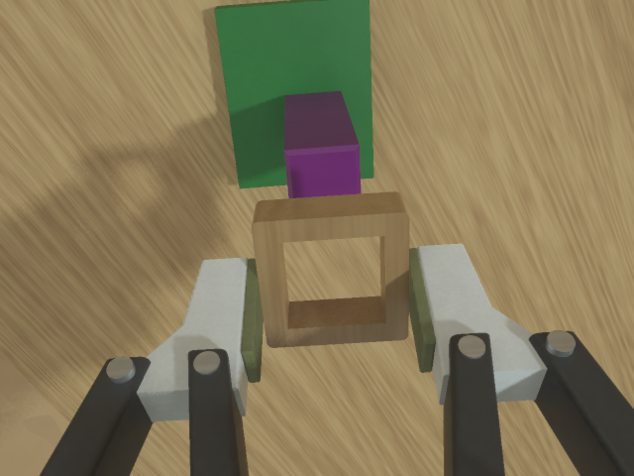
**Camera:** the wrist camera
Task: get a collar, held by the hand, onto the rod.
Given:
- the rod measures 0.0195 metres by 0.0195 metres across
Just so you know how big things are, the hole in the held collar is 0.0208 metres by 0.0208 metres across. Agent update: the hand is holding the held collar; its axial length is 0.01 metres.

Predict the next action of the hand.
Swing the collar's back end 2.1° right, pivoting on its leading end. Shift the collar 0.001 m right and 0.004 m to the near side. Then guide it straight on.

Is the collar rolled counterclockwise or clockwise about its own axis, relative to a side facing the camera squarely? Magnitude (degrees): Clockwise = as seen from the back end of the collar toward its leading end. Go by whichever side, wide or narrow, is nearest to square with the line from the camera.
0.0°
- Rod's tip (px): [324, 184]
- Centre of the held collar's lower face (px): [332, 259]
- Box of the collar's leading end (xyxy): [254, 190, 402, 320]
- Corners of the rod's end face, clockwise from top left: [289, 155], [355, 150], [357, 210], [294, 216]
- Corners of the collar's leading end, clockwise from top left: [254, 200], [402, 190], [402, 312], [270, 320]
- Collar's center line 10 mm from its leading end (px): [333, 284]
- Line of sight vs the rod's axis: 22.3°
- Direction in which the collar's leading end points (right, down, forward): [-0.01, -0.47, 0.88]
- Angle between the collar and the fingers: 16.1°
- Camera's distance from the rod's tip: 15.5 cm

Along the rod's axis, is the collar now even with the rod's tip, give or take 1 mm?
No
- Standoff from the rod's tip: 0.032 m
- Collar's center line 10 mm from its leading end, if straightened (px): [335, 283]
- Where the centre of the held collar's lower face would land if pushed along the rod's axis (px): [324, 199]
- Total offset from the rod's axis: 0.004 m
